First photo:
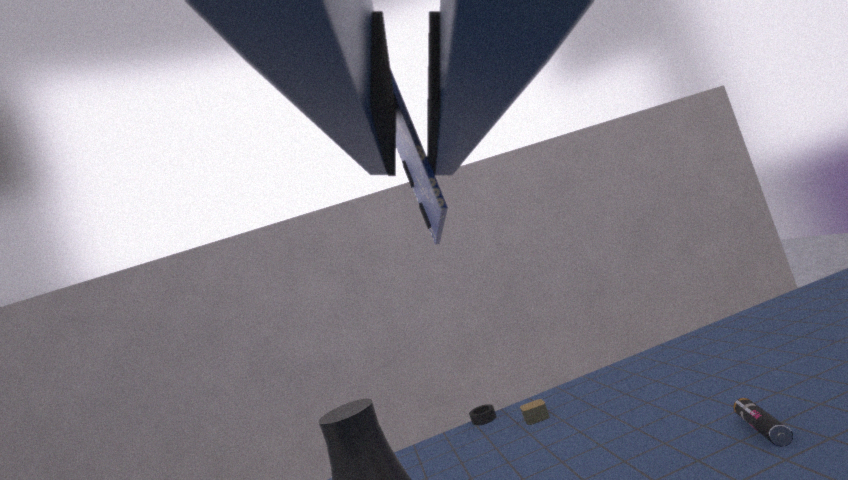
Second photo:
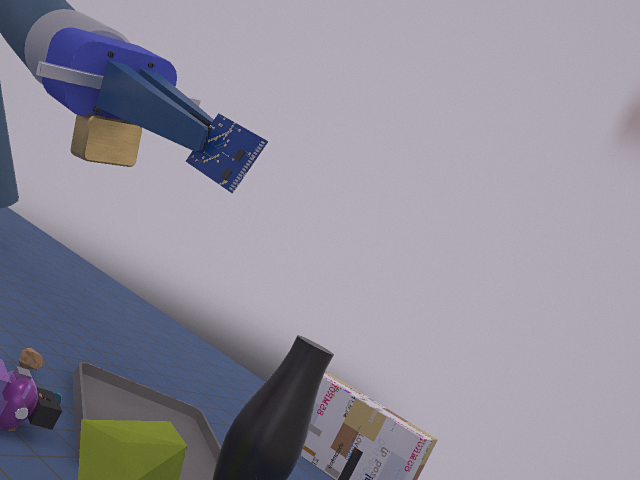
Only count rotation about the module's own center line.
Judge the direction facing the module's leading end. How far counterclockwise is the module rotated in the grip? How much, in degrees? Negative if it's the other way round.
-22
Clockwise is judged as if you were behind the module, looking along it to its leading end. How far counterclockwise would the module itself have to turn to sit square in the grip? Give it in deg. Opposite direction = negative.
-22
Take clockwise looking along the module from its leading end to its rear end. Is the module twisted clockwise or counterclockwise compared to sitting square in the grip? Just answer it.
Clockwise
